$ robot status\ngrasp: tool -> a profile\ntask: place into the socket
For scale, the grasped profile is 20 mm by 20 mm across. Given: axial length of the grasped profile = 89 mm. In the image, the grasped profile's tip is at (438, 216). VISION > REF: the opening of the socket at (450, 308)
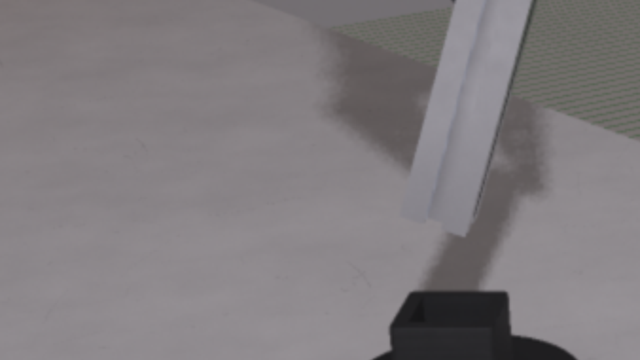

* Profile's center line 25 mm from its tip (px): (460, 138)
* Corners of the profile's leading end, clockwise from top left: (413, 195), (477, 216), (465, 237), (398, 216)
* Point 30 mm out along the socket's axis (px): (442, 214)
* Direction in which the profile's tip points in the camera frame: [-0.29, 0.89, 0.36]
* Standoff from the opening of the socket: 31.2 mm
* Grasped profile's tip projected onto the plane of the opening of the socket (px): (446, 314)
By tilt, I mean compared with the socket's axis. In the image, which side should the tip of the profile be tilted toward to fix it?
Right
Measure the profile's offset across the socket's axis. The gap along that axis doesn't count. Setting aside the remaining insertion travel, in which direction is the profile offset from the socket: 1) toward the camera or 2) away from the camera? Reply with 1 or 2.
1
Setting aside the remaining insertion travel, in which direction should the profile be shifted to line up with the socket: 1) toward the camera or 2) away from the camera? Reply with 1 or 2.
2
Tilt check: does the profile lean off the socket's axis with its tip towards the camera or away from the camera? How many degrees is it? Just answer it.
Away, 4°
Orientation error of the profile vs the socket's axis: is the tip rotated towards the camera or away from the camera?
Away
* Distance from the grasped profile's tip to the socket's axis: 4.9 mm
